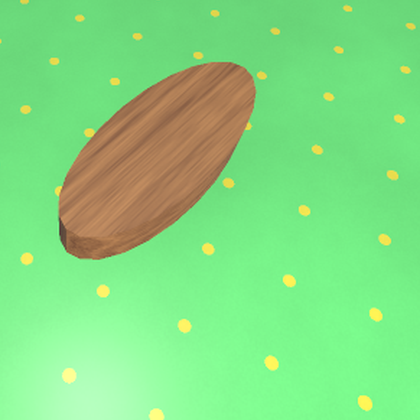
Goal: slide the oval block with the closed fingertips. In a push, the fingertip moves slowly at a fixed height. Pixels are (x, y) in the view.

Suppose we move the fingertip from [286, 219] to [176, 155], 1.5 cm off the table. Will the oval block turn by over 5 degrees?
No.

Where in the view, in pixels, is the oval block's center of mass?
[159, 155]

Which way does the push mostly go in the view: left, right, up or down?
left
